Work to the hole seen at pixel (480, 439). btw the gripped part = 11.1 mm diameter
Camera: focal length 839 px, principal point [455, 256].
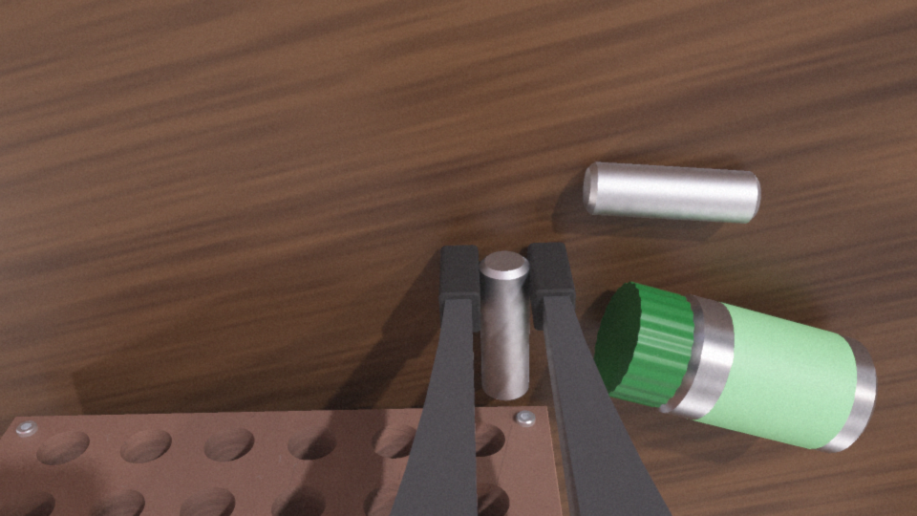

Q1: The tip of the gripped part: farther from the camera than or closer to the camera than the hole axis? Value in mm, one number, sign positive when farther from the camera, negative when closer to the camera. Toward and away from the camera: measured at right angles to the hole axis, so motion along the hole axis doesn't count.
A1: 11.9
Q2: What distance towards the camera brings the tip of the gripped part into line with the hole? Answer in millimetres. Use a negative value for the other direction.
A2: 11.9
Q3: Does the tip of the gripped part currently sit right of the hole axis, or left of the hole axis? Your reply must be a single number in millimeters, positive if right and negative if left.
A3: 6.0
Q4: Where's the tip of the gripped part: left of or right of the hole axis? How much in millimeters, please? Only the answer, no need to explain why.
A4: 6.0 mm right
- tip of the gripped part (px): [505, 388]
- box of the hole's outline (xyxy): [455, 422, 505, 456]
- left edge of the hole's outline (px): [455, 439]
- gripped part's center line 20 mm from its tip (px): [504, 319]
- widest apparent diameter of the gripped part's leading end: 36 px
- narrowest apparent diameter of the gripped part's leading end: 23 px
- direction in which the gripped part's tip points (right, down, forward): [0.04, 0.86, 0.51]
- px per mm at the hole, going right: 4.4
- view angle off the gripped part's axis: 50 degrees
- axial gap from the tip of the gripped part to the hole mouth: 5.1 mm
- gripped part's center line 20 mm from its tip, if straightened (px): [505, 318]
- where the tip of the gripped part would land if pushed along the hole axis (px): [505, 405]
